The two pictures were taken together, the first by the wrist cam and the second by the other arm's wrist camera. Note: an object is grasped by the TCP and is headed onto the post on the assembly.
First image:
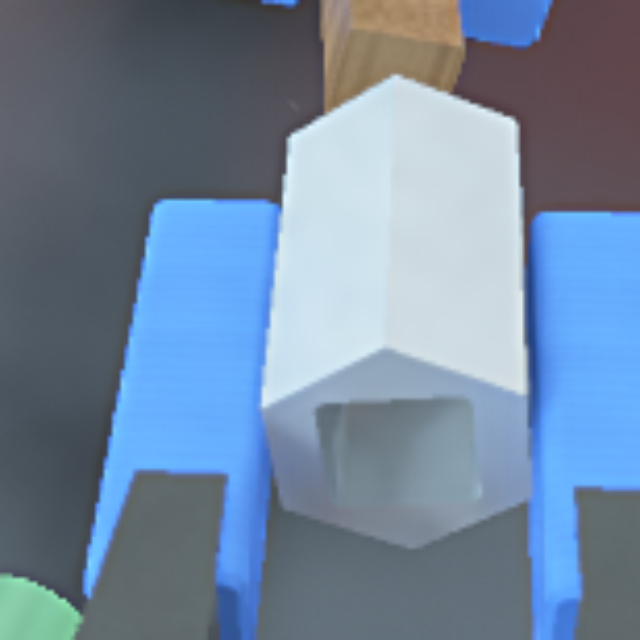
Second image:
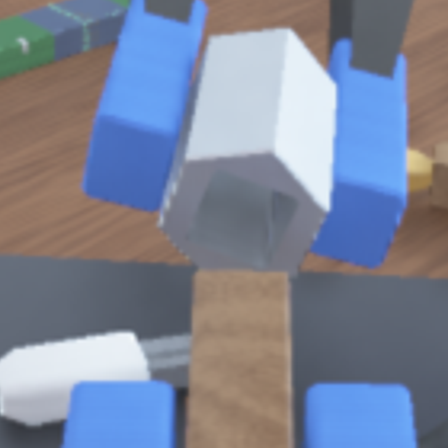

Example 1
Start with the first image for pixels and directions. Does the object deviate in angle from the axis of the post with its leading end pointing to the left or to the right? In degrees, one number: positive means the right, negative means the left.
4.0

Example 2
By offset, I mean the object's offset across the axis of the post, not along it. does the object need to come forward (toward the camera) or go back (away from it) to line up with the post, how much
back, 1.7 mm

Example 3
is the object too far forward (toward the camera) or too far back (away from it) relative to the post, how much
too far forward, 1.7 mm

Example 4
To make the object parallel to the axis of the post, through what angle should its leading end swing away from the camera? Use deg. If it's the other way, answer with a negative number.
-1.1

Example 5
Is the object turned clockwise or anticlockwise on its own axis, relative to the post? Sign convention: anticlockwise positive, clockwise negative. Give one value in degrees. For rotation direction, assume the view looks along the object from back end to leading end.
20.2
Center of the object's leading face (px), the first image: (408, 176)
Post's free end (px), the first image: (394, 85)
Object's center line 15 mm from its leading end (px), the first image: (404, 314)
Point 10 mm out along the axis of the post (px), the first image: (400, 164)
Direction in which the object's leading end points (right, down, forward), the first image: [0.06, -0.70, 0.71]
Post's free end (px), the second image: (240, 309)
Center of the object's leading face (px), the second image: (241, 220)
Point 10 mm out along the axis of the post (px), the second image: (241, 253)
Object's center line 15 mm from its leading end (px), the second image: (251, 149)
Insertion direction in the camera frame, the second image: [-0.01, 0.69, -0.72]
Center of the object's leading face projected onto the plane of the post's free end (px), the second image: (241, 295)
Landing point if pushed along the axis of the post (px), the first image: (399, 67)
